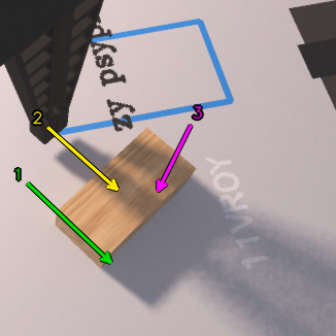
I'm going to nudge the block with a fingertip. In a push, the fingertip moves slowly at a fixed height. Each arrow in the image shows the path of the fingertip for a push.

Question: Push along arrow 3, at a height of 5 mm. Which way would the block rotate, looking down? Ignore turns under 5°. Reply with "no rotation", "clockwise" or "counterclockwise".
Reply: clockwise

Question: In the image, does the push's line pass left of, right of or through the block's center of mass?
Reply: Right of it

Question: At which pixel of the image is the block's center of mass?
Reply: [124, 197]

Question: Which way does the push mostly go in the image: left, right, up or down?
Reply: down

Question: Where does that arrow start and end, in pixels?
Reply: From [190, 125] to [158, 190]
